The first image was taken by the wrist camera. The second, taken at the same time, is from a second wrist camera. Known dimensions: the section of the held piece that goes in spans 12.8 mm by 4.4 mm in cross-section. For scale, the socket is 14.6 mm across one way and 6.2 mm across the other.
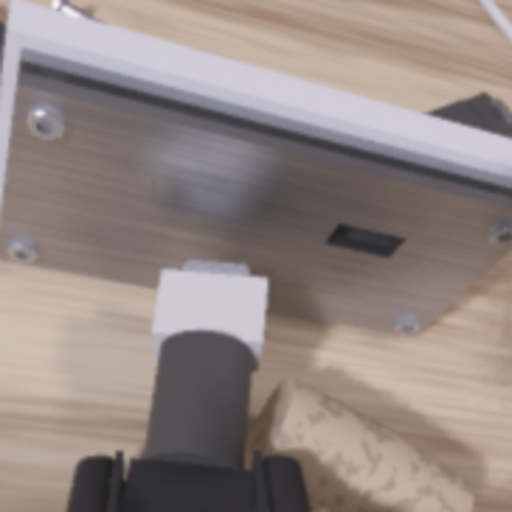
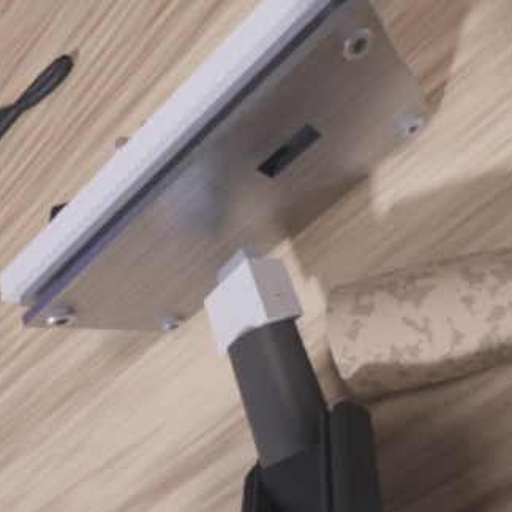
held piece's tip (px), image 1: (216, 268)
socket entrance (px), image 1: (364, 241)
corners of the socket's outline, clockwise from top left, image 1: (339, 224), (405, 239), (388, 257), (324, 243)
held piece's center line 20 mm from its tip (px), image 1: (206, 353)
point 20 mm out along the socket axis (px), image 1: (374, 325)
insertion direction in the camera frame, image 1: [0.00, -0.91, 0.41]
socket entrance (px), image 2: (289, 152)
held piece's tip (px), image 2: (235, 260)
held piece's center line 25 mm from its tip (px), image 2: (269, 358)
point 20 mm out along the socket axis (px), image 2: (332, 221)
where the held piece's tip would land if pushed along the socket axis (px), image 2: (226, 239)
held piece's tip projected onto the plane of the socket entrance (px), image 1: (216, 241)
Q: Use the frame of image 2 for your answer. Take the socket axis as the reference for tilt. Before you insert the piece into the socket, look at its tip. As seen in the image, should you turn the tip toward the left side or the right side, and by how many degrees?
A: The left side, 5.5 degrees
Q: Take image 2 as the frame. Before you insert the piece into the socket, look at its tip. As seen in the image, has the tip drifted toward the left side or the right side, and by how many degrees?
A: The right side, 5.5 degrees
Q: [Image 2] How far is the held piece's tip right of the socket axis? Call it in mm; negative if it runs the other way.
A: -22.6
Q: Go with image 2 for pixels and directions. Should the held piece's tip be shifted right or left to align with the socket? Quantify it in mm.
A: right, 22.6 mm
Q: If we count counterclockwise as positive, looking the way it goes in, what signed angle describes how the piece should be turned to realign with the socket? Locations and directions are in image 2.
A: -18.1°
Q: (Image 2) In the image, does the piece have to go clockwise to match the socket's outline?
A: Yes.
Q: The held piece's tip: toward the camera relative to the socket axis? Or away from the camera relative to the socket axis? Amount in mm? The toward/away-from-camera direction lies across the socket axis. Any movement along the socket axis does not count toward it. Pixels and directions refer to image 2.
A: away, 19.5 mm
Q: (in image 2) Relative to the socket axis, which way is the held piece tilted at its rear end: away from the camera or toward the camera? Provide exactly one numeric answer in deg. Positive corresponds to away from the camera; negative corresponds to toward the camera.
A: 3.2
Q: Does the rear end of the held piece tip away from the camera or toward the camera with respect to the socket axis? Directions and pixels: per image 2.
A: away
